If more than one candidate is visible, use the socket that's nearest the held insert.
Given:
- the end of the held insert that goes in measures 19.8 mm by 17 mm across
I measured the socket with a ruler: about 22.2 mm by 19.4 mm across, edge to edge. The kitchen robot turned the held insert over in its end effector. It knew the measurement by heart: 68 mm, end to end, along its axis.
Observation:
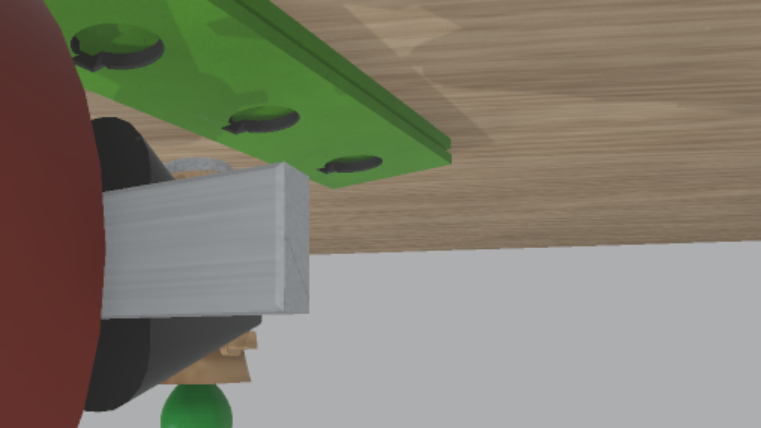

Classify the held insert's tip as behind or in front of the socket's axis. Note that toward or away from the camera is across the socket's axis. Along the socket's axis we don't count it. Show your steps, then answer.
Tip at (197, 169), socket at (117, 48)
Gap along the axis ≈ 24.3 mm
Pushed straight in, it lands at (195, 67)
Its miss has a component of 18.8 px away from the viewer
Scale that way ≈ 2.11 px/mm
Offset = 18.8 / 2.11 = 8.9 mm
So: Behind

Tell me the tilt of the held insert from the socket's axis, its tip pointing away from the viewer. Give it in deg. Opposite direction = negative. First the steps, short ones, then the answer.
If it were straight, the held insert would be seen about 73° from end-on
It's seen about 72° from end-on
Its tail end leans 73 - 72 = 1° toward the viewer, so its tip points away from the viewer
So: 1

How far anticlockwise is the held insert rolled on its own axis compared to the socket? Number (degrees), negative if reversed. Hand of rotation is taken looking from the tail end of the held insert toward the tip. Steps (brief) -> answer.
Across its tip, its midline runs from (161, 173) to (234, 163)
Matched to the socket, that would run from (167, 177) to (228, 160)
So it's rolled about 17° clockwise
So: -17

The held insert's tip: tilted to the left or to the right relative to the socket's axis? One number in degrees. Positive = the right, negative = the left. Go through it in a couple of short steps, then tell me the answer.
Tip at (197, 169)
50 mm back along its center line: (197, 382)
If it were straight, that would be at (201, 382)
The difference has a component of 4.1 px to the left
At about 4.31 px/mm, that's 4.1 / 4.31 = 1.0 mm
Its tail end leans asin(1.0 / 50) = 1° that way, so its tip points to the right
So: 1
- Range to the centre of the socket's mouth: 15.2 cm
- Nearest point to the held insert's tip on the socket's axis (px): (119, 157)
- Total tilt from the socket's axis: 2°
